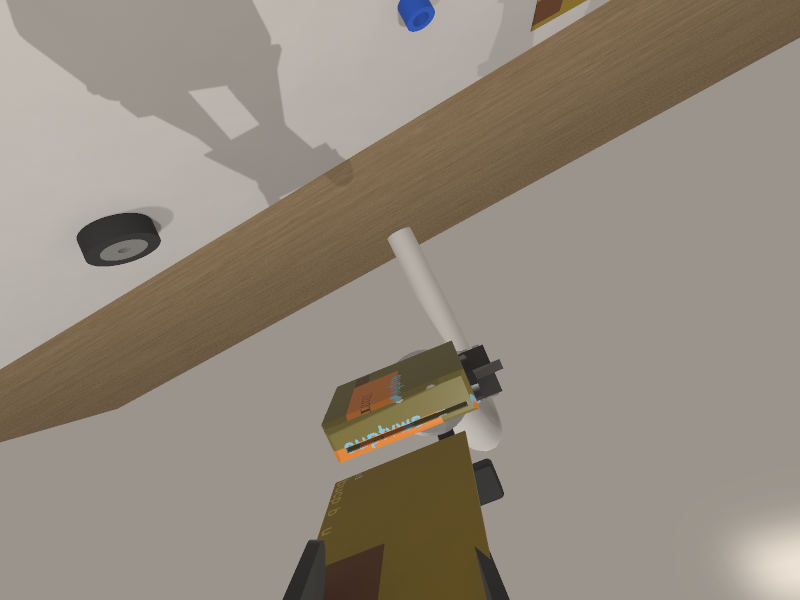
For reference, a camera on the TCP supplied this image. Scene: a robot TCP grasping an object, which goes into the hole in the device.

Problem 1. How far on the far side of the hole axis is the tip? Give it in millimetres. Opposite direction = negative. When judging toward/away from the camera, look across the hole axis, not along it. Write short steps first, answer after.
Tip at [399, 457], hole at [406, 427]
Gap along the axis ≈ 20.1 mm
Pushed straight in, it lands at [400, 434]
Its miss has a component of 7.3 px away from the camera
Scale that way ≈ 2.24 px/mm
Offset = 7.3 / 2.24 = 3.3 mm
So: 3.3
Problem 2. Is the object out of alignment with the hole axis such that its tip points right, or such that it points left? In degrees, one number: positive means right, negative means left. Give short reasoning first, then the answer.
Tip at [399, 457]
50 mm back along its center line: [390, 549]
If it were straight, that would be at [397, 547]
The difference has a component of 6.7 px left
At about 3.64 px/mm, that's 6.7 / 3.64 = 1.8 mm
Its rear end leans asin(1.8 / 50) = 2° that way, so its tip points right
So: 2
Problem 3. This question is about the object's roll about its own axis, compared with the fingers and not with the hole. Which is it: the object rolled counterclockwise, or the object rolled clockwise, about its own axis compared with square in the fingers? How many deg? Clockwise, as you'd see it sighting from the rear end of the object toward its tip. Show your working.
Across its tip, its midline runs from [339, 482] to [461, 432]
Square in the fingers, that would run from [332, 455] to [467, 460]
So it's rolled about 25° counterclockwise
So: 25° counterclockwise
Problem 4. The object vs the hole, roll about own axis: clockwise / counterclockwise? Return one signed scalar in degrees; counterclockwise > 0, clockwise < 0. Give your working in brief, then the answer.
Across its tip, its midline runs from [339, 482] to [461, 432]
Matched to the hole, that would run from [338, 480] to [462, 434]
So it's rolled about 2° counterclockwise
So: 2
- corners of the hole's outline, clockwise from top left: [347, 448], [465, 401], [466, 405], [348, 452]
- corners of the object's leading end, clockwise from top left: [338, 481], [461, 431], [462, 433], [339, 483]
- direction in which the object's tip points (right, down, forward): [0.05, -0.17, 0.98]
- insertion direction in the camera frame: [0.01, -0.16, 0.99]
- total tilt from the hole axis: 2°
